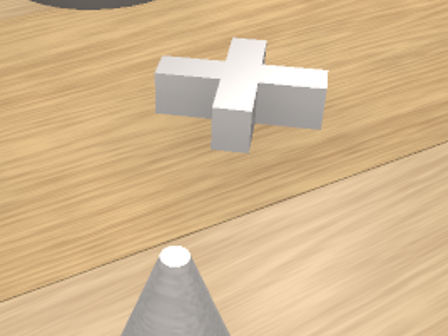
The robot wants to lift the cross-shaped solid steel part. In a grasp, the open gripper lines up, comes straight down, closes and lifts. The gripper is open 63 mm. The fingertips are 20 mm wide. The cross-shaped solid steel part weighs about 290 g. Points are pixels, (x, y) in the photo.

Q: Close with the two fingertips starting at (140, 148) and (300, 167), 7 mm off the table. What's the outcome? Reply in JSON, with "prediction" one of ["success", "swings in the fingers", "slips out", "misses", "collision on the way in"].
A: {"prediction": "misses"}
